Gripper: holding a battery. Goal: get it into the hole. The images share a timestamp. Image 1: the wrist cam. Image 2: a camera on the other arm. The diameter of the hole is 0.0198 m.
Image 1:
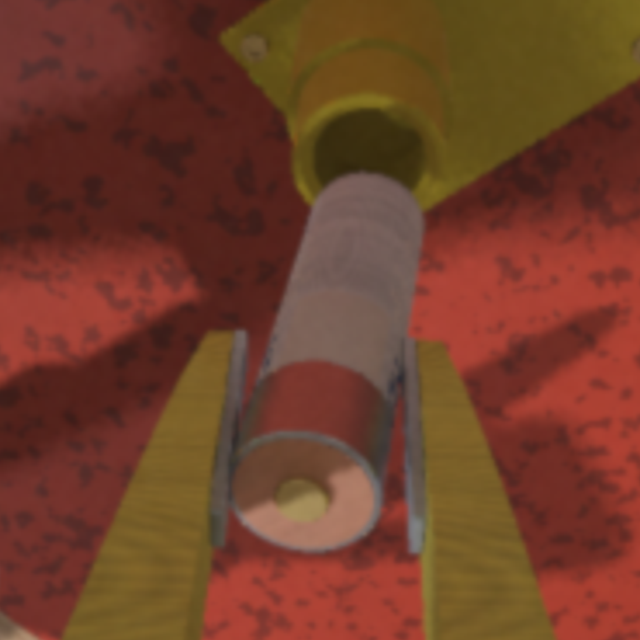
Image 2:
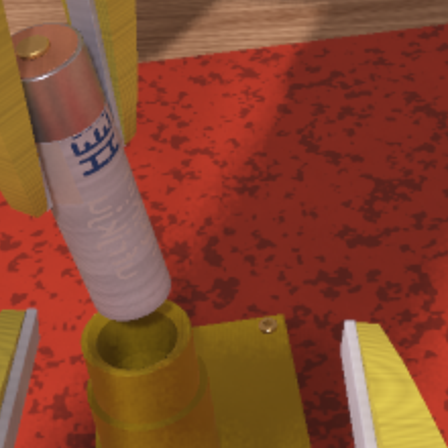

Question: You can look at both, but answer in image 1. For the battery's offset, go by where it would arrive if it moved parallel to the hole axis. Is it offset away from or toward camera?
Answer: Away
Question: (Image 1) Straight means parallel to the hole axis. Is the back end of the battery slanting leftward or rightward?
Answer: It slants leftward.
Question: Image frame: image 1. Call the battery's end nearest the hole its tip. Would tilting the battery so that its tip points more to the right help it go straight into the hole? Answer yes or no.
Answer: no
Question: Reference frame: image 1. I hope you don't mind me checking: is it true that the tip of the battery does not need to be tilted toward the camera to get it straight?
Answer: No
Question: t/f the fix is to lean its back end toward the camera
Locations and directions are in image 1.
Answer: false
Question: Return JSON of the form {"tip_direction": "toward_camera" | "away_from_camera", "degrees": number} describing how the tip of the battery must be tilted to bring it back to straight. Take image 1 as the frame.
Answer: {"tip_direction": "toward_camera", "degrees": 4}
